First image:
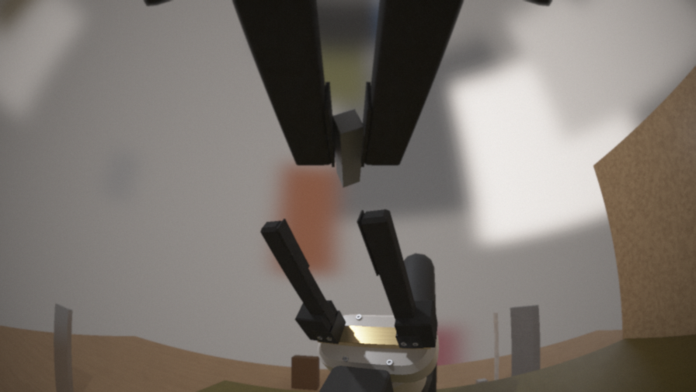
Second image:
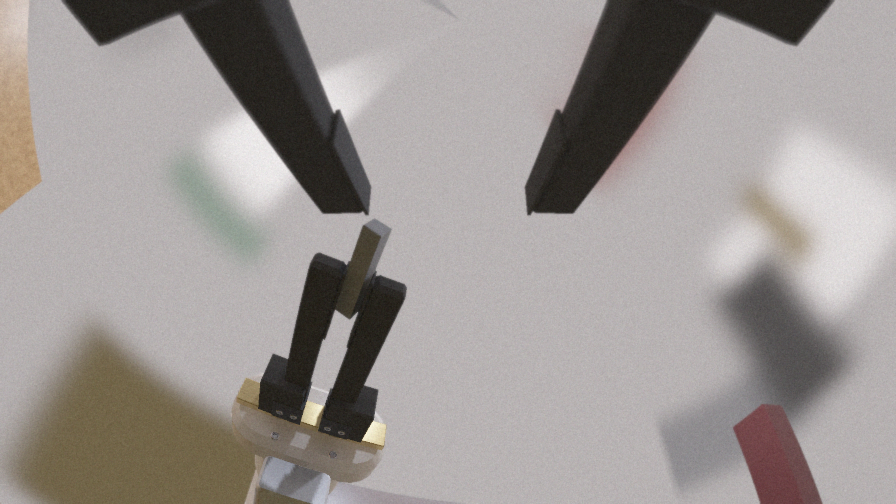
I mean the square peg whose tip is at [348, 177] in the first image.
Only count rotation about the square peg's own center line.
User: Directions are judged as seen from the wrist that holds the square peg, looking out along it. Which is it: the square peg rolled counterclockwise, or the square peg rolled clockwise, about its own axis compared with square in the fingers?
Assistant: counterclockwise
